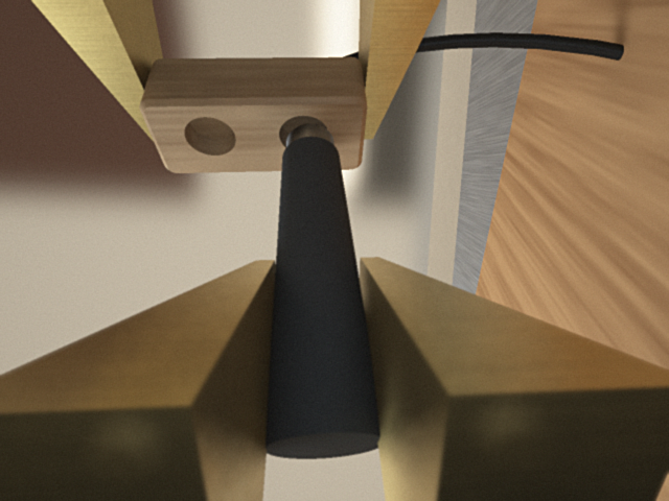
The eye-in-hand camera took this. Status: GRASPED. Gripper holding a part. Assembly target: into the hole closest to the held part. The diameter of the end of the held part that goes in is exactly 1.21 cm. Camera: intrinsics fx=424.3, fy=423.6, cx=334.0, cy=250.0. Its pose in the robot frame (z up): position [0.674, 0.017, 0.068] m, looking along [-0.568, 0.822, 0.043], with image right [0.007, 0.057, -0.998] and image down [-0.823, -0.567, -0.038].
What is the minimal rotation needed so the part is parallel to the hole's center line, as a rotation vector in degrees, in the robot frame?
[-1, 1, -2]
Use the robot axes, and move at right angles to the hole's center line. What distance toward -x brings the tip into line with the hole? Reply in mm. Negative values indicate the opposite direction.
-1.1
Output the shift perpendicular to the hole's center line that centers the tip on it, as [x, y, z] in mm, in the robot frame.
[1.1, -0.6, 1.5]
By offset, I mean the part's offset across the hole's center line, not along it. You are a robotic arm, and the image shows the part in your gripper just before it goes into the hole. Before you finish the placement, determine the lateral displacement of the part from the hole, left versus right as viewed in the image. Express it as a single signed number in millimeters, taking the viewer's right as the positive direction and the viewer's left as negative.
+1.6 mm
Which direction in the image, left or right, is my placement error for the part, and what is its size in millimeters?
Right, 1.6 mm
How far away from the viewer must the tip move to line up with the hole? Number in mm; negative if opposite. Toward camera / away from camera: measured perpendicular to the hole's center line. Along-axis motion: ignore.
-1.2
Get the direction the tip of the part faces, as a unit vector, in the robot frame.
[0.34, 0.93, 0.12]
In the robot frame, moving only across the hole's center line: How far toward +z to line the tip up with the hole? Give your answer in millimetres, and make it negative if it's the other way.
1.5
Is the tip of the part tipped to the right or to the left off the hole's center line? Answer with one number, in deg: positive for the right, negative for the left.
-1
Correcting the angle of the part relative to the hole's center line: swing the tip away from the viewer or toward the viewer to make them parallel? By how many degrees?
3° toward
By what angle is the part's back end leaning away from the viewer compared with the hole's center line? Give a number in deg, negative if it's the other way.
-3
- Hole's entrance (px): (304, 135)
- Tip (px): (310, 141)
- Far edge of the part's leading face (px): (310, 158)
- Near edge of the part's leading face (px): (310, 123)
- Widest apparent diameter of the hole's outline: 50 px
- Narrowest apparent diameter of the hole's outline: 38 px
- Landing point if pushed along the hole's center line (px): (310, 139)
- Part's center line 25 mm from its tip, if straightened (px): (311, 219)
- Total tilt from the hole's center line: 3°
